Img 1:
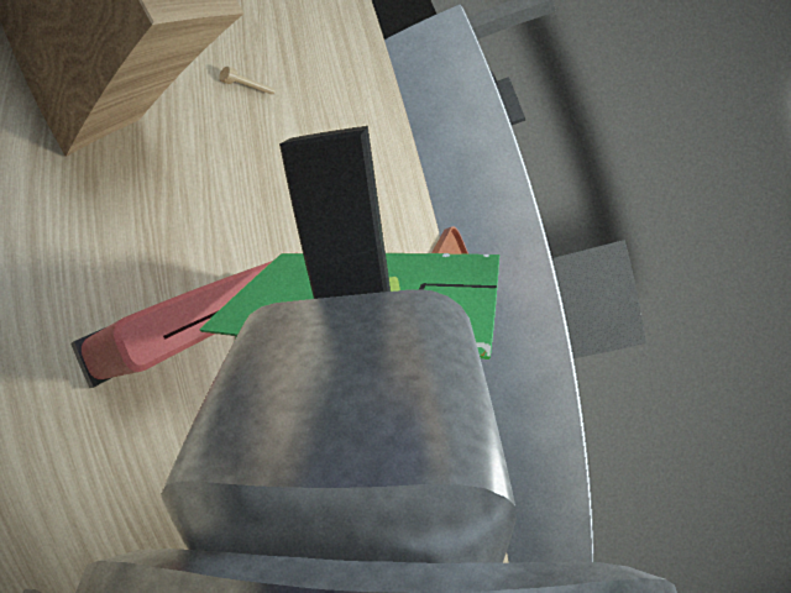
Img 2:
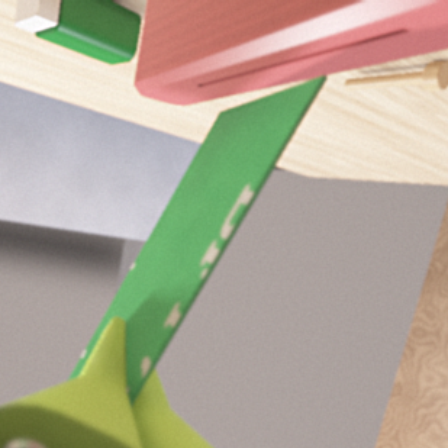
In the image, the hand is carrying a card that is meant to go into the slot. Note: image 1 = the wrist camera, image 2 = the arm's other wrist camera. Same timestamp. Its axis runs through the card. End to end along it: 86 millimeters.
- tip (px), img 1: [244, 287]
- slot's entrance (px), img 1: [225, 309]
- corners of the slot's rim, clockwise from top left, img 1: [165, 334], [272, 286], [274, 289], [167, 338]
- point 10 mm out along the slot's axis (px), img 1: [242, 303]
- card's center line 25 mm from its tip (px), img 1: [304, 289]
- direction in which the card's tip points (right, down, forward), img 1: [-0.96, -0.04, 0.28]
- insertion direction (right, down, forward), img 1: [-0.85, 0.22, 0.48]
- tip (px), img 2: [261, 97]
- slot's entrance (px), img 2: [276, 65]
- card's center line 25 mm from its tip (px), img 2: [193, 215]
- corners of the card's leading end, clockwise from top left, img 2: [221, 109], [320, 75], [324, 78], [224, 112]
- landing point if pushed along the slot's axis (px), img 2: [265, 79]
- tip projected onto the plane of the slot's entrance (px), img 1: [239, 289]
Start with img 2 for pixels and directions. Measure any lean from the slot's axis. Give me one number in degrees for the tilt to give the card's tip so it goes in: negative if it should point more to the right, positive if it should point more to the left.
+19°
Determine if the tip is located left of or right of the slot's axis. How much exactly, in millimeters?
1 mm left
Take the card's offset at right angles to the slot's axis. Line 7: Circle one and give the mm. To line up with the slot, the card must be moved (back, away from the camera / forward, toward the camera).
Forward, toward the camera, 10 mm
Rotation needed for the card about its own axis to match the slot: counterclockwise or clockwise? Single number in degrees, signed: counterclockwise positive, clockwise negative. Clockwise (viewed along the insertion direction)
-14
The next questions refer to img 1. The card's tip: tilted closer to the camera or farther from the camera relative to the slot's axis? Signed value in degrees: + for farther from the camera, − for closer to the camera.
-9
